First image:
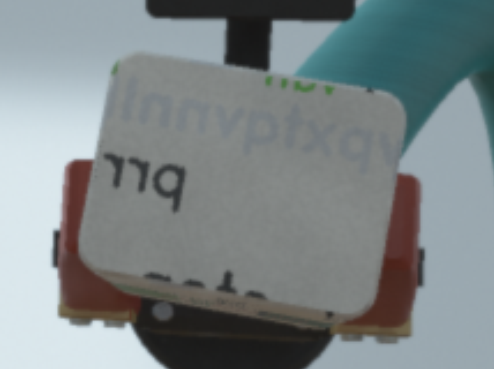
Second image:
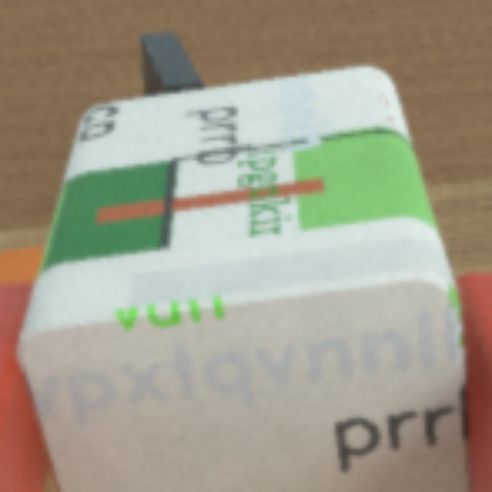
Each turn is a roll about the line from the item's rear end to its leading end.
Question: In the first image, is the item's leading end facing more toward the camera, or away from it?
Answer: Toward
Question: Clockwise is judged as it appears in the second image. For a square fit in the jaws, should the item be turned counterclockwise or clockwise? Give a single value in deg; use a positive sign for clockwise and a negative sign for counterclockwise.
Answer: 7
